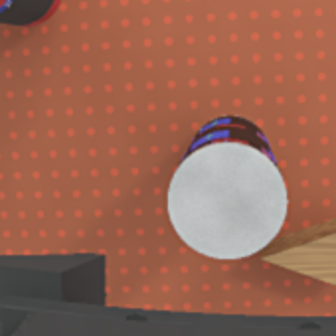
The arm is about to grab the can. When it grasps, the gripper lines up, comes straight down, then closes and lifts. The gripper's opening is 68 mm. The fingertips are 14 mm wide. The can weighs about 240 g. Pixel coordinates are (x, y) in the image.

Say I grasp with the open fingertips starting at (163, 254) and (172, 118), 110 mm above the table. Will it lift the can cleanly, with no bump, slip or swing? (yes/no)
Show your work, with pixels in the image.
Way in: clear.
The fingers overlap it by 24 mm from their tips.
They meet a corner or a slope.
That's too steep for friction to hold.
Answer: no
